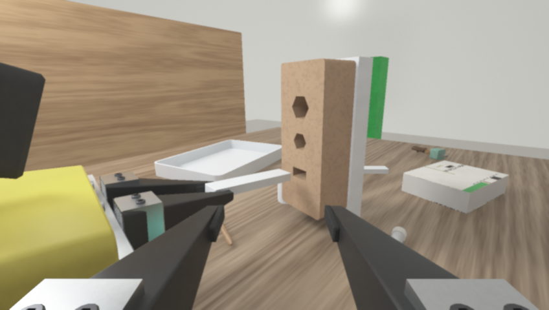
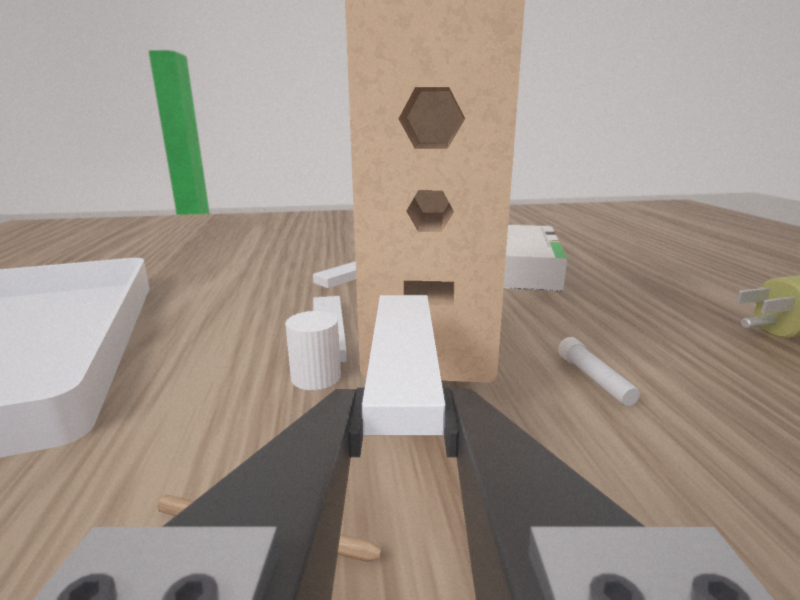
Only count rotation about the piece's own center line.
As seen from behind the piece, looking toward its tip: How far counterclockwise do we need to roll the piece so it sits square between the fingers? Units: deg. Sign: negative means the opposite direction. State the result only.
0
